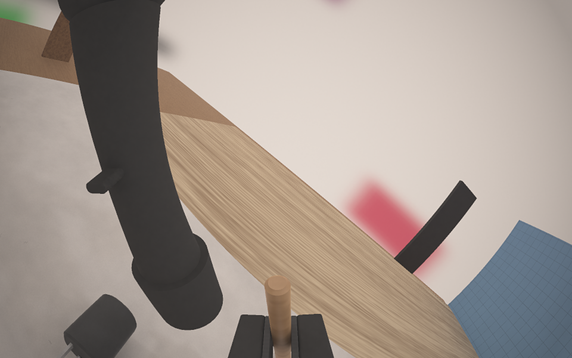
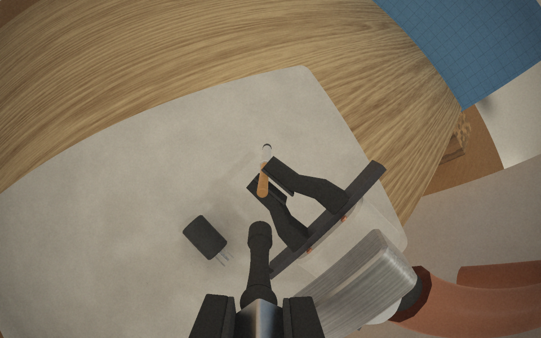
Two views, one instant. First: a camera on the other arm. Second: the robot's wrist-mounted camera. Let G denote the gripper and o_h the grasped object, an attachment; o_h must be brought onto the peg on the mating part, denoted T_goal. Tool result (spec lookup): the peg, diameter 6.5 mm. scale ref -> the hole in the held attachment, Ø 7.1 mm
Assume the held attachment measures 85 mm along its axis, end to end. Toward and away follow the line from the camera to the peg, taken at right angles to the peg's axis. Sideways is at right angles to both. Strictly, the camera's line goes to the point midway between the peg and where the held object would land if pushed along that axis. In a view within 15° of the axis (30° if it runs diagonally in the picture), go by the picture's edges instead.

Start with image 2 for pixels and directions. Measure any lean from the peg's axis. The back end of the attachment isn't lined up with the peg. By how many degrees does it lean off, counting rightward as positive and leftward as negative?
+2°
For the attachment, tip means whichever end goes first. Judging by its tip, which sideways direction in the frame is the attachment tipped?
Left
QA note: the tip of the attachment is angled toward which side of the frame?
Left
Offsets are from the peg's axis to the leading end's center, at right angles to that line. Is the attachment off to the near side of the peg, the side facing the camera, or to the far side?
far
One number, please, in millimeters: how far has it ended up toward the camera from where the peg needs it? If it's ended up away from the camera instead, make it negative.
-20.4 mm
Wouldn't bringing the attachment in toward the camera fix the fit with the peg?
Yes
